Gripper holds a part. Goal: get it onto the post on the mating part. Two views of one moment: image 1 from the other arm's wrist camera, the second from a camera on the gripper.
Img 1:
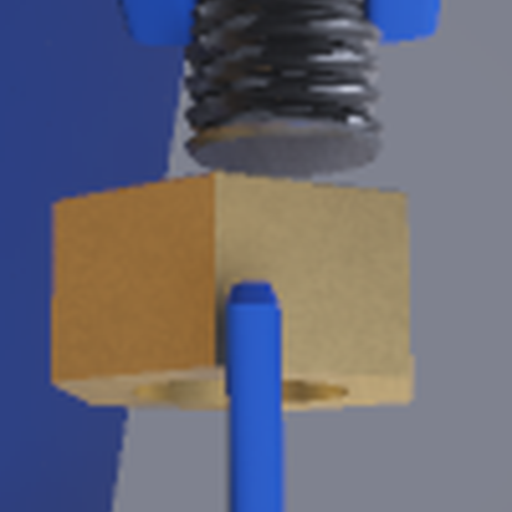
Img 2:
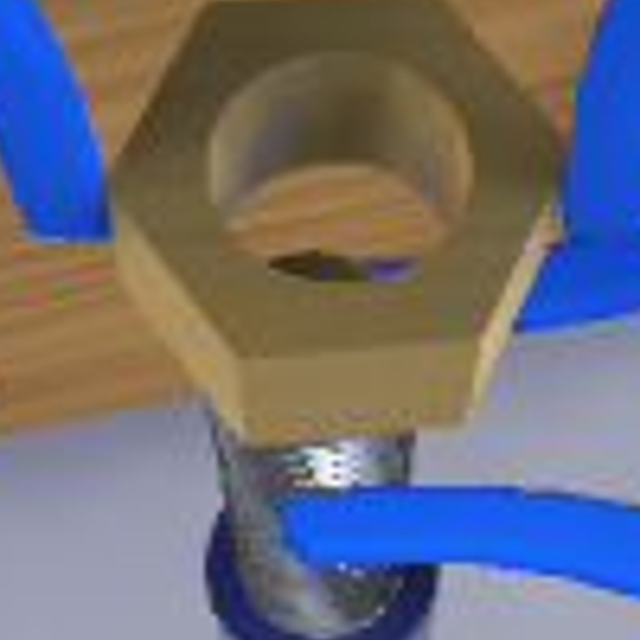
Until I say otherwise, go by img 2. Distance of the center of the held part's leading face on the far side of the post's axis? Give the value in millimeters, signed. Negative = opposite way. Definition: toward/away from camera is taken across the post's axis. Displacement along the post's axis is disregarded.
4.2

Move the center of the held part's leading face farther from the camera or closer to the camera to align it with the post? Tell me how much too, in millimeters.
closer, 4.2 mm

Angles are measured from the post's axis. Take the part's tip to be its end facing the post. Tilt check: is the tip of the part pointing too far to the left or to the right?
left

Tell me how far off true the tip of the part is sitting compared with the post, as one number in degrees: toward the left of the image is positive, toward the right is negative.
1.6°

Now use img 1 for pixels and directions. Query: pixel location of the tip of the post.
(284, 157)

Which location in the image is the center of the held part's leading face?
(240, 218)

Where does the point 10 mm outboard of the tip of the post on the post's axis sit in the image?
(285, 256)

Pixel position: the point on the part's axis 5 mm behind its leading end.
(240, 268)

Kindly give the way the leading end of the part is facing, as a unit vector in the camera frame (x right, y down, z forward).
[0.00, -0.98, 0.18]

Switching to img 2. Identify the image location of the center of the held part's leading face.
(335, 266)

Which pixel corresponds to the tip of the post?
(308, 344)

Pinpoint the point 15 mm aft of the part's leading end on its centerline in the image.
(338, 178)

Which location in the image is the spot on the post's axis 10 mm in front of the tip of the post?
(305, 294)

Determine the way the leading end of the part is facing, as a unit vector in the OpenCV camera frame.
[-0.01, 0.35, 0.94]

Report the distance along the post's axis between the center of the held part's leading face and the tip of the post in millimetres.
6.7 mm

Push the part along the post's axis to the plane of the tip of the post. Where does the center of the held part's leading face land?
(336, 300)

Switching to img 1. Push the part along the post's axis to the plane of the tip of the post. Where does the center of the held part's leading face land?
(240, 151)

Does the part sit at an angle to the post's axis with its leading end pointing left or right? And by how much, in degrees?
right, 0.6 degrees
